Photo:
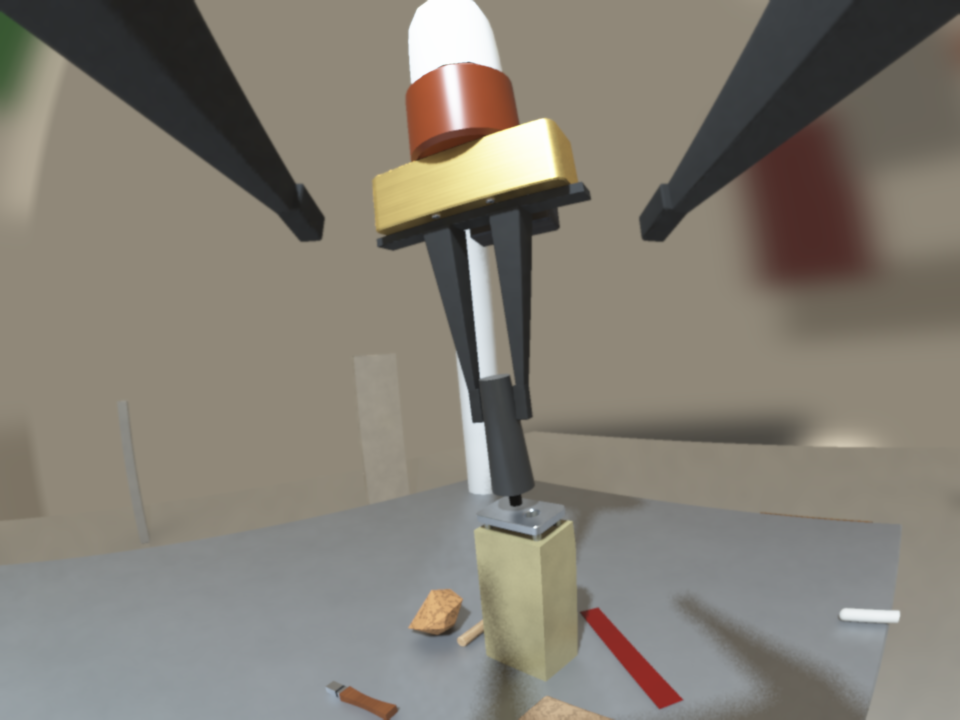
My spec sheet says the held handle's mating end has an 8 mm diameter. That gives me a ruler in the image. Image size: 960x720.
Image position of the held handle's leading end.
(516, 504)
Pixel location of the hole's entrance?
(531, 513)
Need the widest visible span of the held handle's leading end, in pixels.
13
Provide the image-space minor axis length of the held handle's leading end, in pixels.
5
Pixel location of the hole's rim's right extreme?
(539, 511)
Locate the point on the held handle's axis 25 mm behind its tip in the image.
(509, 465)
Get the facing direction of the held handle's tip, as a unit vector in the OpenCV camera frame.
[0.17, 0.98, 0.10]
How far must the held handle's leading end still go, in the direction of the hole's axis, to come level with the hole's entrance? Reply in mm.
3 mm
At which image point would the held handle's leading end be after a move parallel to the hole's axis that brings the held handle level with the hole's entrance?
(517, 508)
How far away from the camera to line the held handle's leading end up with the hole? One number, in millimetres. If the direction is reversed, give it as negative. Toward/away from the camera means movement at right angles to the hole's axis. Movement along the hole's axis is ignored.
-10
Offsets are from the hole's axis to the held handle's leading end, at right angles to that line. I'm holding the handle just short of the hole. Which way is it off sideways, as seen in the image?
Left.
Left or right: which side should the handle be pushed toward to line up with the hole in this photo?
right
